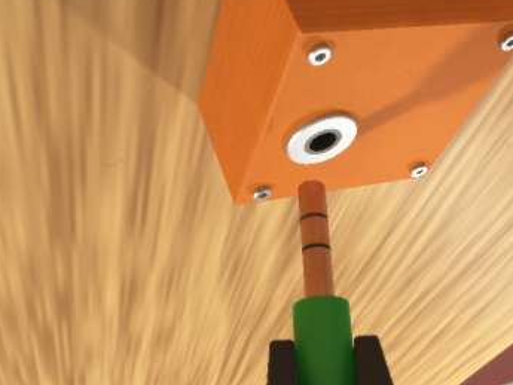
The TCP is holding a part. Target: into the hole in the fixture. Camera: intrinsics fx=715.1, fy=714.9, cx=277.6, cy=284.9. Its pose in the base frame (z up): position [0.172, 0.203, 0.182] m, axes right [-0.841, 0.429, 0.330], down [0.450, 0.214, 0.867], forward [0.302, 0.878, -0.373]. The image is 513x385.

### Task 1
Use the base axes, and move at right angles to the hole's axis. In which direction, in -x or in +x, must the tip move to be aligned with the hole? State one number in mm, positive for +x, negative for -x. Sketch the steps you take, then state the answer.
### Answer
Move right ≈ 6.3 mm, along [-0.98, 0.20, 0.00]
Move away from the camera ≈ -4.3 mm, along [0.20, 0.98, 0.00]
x: 6.3 × -0.98 + -4.3 × 0.2 = -7.0 mm
So: -7.0

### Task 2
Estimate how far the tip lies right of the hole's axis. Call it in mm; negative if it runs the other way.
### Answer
-6.3

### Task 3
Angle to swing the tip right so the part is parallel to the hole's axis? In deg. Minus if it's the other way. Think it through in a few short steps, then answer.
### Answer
Tip at [311, 184]
30 mm back along its center line: [320, 306]
If it were straight, that would be at [359, 298]
The difference has a component of 38.7 px left
At about 4.68 px/mm, that's 38.7 / 4.68 = 8.3 mm
Its back end leans asin(8.3 / 30) = 16° that way, so its tip points right
So: -16

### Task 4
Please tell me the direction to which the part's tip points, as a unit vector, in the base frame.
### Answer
[-0.26, 0.12, -0.96]

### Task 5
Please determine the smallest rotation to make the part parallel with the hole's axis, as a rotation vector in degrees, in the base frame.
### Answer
[-7, -15, 0]

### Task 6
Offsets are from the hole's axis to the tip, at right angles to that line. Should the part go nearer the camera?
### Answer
Yes

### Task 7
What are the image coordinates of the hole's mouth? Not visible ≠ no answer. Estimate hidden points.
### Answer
[322, 141]

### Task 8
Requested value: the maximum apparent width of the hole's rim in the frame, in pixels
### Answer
30 px

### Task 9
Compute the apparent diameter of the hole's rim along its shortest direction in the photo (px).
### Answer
15 px

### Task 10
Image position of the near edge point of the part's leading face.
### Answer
[309, 179]

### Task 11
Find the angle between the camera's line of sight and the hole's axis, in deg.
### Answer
59 deg

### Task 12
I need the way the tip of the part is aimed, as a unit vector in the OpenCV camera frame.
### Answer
[-0.05, -0.92, 0.39]

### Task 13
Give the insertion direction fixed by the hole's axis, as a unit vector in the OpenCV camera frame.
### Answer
[-0.33, -0.87, 0.37]

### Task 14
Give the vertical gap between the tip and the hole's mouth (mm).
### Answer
6.4 mm

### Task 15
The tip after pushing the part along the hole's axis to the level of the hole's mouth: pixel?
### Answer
[301, 162]
